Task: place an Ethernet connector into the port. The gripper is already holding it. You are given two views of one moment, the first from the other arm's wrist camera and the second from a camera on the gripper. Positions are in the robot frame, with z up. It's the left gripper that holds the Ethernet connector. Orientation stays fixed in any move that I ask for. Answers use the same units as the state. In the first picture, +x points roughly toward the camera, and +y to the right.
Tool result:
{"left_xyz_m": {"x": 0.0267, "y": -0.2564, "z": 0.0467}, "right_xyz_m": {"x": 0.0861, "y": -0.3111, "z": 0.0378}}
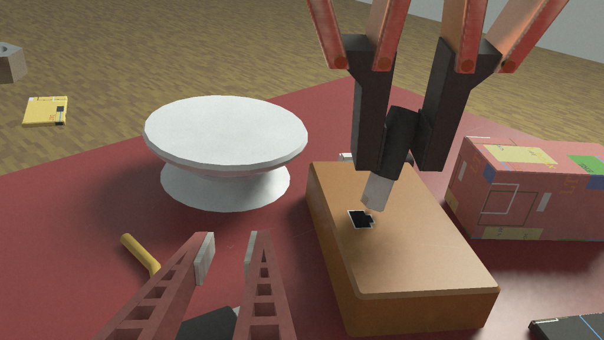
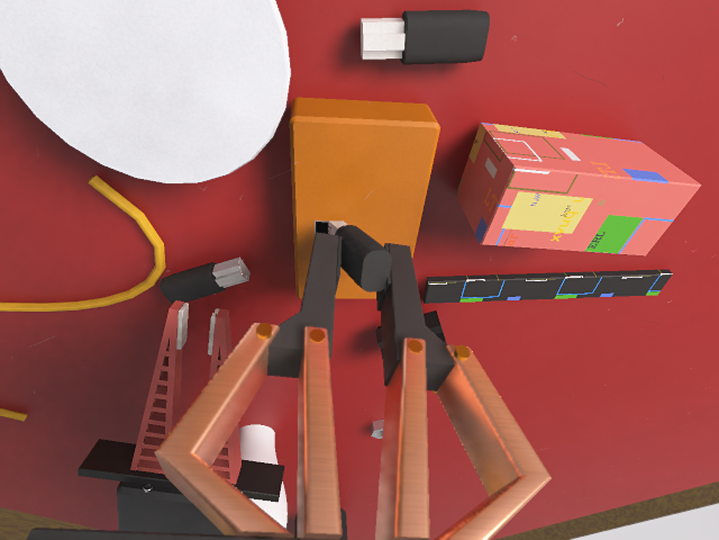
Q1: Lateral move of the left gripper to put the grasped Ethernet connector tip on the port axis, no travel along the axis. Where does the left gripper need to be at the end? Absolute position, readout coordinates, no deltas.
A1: {"x": 0.0310, "y": -0.2602, "z": 0.0467}
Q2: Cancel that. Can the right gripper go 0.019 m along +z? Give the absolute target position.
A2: {"x": 0.0861, "y": -0.3111, "z": 0.0568}
